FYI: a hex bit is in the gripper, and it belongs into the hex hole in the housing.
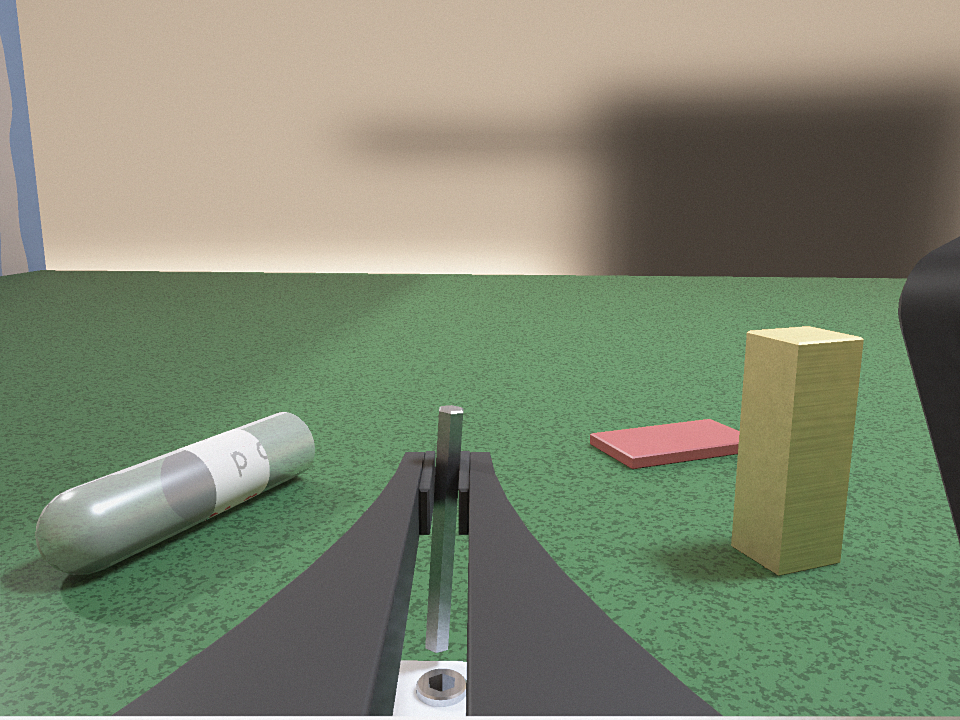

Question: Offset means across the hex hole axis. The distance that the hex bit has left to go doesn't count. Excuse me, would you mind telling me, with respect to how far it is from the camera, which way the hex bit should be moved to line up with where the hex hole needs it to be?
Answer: Nearer the camera
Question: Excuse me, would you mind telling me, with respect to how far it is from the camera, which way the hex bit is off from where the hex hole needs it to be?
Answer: Too far from the camera
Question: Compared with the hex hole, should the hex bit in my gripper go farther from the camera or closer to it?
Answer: It should go closer to the camera.
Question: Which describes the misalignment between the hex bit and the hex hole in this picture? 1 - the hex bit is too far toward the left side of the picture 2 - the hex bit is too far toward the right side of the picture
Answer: 1
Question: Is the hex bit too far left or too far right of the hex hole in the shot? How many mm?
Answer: Left, 0.9 mm
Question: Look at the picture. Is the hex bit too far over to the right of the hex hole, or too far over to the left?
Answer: left
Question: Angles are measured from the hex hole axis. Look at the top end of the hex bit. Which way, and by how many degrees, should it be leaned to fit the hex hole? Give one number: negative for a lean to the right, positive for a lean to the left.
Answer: +4°
